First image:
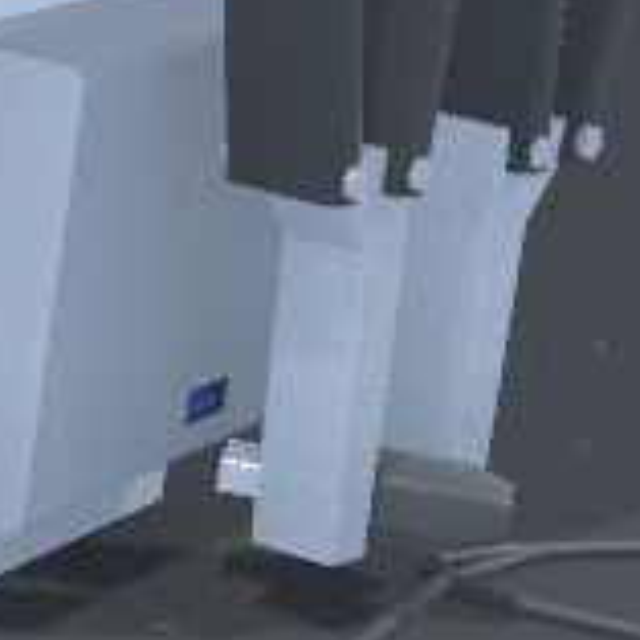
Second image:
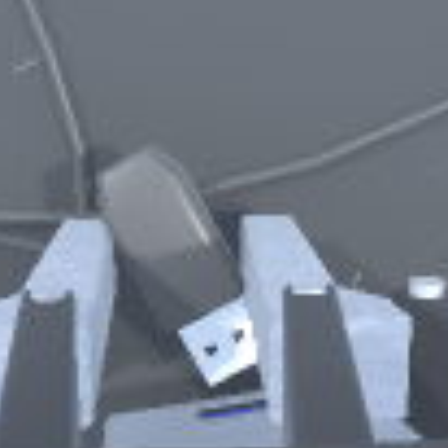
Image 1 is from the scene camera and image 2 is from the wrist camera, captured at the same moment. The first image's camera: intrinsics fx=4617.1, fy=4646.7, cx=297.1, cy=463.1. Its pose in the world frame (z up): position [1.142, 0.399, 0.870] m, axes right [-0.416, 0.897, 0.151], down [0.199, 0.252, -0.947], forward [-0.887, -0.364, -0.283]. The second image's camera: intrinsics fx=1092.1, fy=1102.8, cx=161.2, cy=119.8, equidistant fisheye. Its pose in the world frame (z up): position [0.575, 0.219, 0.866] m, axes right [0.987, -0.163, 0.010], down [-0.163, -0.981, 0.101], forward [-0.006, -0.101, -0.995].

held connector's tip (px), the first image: (222, 464)
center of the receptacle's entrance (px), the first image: (206, 400)
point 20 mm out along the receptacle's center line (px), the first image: (336, 437)
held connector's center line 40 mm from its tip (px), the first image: (508, 514)
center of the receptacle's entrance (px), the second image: (235, 409)
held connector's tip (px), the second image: (240, 366)
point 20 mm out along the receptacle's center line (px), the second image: (217, 294)
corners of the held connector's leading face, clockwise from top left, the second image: (209, 378), (270, 345), (272, 354), (210, 387)
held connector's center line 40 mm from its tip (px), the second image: (125, 163)
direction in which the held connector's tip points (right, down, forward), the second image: [0.49, 0.87, 0.09]
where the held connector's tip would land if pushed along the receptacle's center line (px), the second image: (244, 391)
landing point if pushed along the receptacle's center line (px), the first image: (192, 455)
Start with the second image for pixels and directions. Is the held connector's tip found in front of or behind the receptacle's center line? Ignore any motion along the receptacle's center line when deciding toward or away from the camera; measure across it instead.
behind
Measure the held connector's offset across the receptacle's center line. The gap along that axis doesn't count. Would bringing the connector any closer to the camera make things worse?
No
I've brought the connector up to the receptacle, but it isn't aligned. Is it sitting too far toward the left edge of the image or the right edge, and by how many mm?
The right edge, 1.9 mm
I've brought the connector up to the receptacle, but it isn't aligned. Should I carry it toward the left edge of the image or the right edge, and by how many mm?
The left edge, 1.9 mm
